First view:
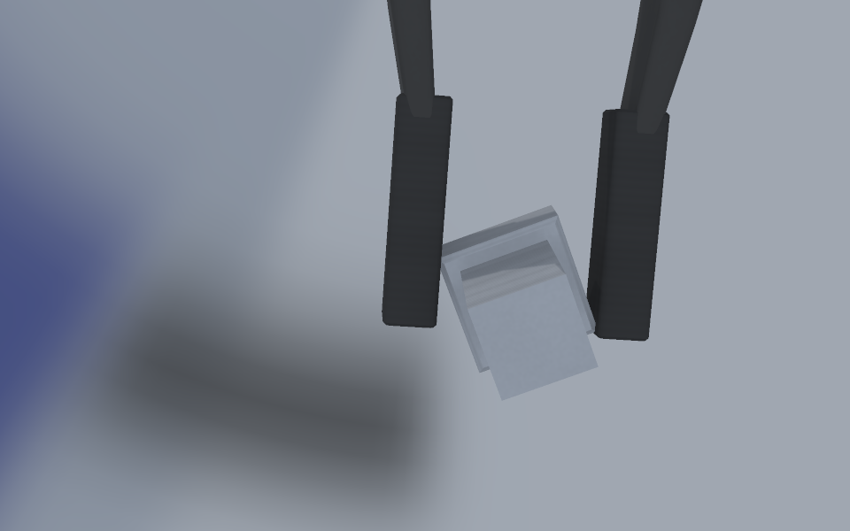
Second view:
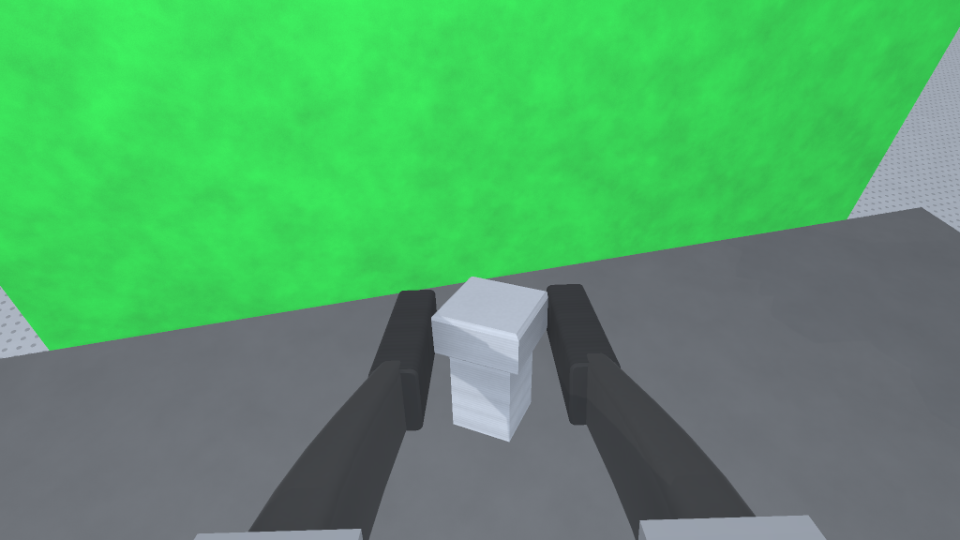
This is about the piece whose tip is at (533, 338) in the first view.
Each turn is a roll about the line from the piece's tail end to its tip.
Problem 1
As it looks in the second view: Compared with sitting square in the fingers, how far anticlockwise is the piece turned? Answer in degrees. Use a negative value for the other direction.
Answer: -25

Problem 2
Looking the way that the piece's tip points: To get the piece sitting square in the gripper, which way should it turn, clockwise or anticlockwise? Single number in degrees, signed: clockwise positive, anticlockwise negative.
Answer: -25

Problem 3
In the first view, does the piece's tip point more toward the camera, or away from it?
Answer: Toward
